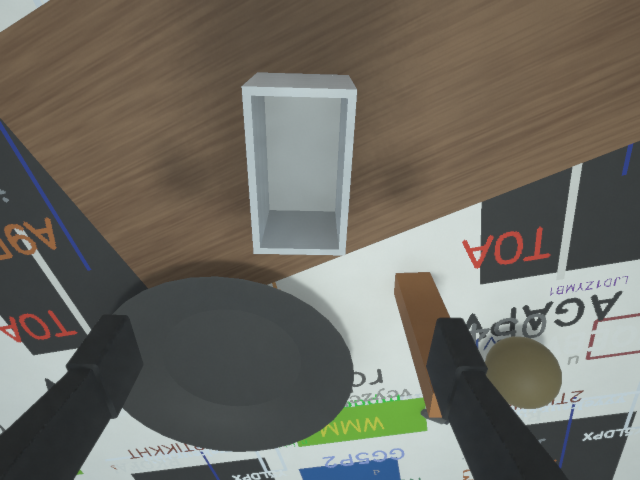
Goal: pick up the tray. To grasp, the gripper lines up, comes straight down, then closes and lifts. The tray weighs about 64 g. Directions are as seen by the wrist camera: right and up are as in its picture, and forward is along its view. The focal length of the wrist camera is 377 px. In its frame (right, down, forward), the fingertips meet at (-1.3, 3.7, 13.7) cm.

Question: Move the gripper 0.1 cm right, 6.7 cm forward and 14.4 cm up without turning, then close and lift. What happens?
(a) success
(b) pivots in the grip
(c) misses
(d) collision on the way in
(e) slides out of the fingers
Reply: c

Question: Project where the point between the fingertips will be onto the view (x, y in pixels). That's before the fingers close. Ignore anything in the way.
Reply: (298, 40)

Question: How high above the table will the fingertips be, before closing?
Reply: 1.3 cm
